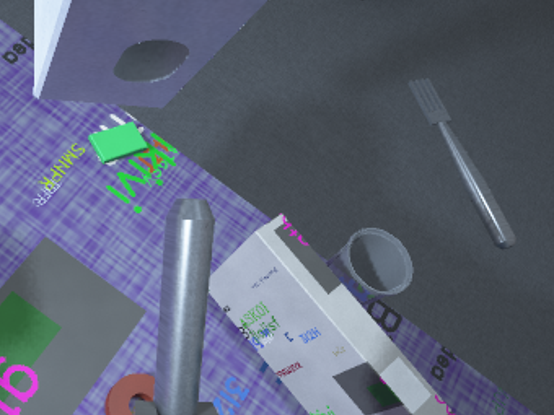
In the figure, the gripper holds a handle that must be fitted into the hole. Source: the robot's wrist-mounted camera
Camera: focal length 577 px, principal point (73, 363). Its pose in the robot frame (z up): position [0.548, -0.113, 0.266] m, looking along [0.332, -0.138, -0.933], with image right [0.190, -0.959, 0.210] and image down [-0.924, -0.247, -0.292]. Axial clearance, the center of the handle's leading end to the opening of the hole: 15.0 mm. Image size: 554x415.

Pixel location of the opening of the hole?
(149, 63)

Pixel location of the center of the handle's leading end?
(191, 199)

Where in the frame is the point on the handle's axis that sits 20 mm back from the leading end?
(183, 290)

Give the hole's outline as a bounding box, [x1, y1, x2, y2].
[113, 39, 189, 82]

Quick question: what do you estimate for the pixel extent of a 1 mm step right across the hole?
6.4

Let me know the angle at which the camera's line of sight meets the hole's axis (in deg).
68°

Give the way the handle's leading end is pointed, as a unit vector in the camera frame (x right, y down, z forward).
[0.02, -0.95, -0.30]

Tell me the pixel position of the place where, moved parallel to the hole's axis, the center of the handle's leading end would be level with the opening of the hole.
(193, 128)

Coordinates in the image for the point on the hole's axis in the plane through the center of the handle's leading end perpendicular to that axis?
(147, 159)

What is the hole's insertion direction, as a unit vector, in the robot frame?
[0.89, 0.25, 0.38]

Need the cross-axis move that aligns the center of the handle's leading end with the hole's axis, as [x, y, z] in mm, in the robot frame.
[-16.2, 16.9, 26.7]

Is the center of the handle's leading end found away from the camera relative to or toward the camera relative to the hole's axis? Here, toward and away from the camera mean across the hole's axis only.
Away

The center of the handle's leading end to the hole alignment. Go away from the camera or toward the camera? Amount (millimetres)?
Toward, 34.5 mm

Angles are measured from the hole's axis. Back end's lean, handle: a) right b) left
b

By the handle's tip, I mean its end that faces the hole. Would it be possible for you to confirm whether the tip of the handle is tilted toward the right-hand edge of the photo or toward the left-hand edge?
It is tilted toward the right-hand edge.

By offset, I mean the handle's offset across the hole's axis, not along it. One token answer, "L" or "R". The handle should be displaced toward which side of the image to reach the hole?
L

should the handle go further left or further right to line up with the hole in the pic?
further left

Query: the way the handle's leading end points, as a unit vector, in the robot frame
[0.79, 0.26, 0.56]

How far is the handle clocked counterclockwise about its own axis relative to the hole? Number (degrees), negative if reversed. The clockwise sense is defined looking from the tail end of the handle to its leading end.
2

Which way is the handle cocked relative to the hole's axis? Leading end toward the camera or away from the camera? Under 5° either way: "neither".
Toward

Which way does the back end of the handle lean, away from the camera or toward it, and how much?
Away from the camera, 12 degrees.

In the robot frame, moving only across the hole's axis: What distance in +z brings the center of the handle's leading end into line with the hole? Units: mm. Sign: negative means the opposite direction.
26.7

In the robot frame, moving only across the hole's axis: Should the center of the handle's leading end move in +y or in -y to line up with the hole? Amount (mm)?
+y, 16.9 mm

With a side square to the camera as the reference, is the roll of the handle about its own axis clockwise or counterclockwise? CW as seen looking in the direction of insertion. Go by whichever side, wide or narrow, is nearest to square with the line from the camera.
Clockwise
